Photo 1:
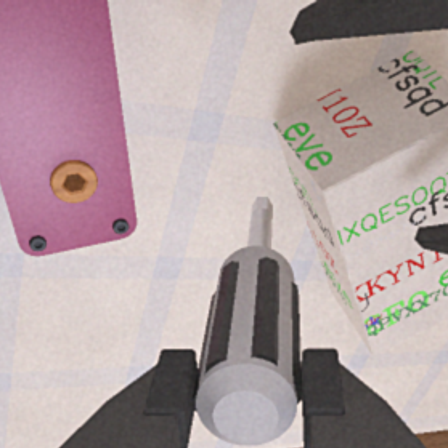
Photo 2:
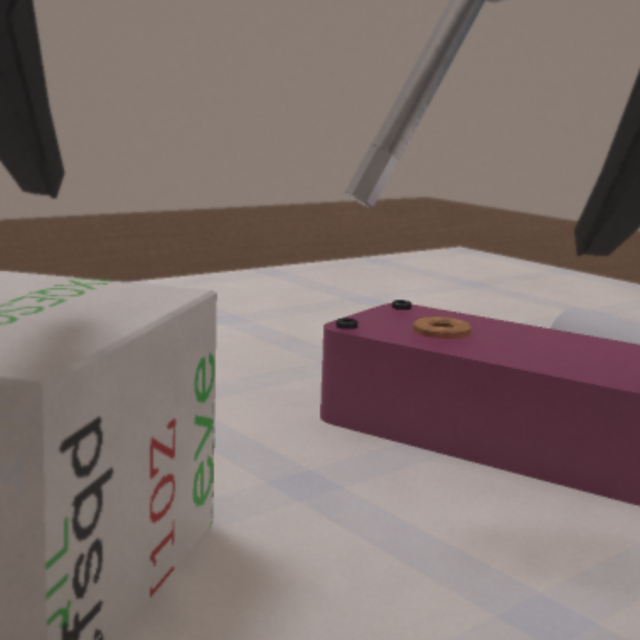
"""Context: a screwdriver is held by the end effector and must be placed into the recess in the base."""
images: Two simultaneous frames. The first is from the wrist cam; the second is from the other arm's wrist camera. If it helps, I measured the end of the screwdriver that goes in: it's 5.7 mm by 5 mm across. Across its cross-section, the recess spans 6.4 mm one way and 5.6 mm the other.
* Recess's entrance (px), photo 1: (74, 184)
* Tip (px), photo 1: (262, 205)
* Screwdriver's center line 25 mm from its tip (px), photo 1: (259, 241)
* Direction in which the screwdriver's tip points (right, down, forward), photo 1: [0.02, -0.56, 0.83]
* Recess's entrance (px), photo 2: (442, 323)
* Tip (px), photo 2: (358, 201)
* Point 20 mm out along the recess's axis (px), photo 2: (447, 236)
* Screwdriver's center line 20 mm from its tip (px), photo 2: (411, 103)
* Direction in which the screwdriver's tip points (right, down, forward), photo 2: [-0.48, 0.88, -0.02]
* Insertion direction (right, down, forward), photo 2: [-0.05, 0.98, 0.18]
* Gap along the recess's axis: 31.8 mm
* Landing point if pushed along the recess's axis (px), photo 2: (350, 371)
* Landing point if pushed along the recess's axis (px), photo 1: (223, 144)

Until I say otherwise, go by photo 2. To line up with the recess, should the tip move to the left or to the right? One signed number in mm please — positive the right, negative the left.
18.2

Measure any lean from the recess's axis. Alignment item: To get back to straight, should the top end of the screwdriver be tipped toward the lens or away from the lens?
The top end should be tipped 13° toward the lens.

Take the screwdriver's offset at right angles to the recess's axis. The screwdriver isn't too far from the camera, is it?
No, it isn't.

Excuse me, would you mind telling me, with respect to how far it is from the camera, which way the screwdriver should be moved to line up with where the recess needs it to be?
Farther from the camera

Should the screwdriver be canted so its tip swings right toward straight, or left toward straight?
Right

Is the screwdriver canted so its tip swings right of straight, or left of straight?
Left
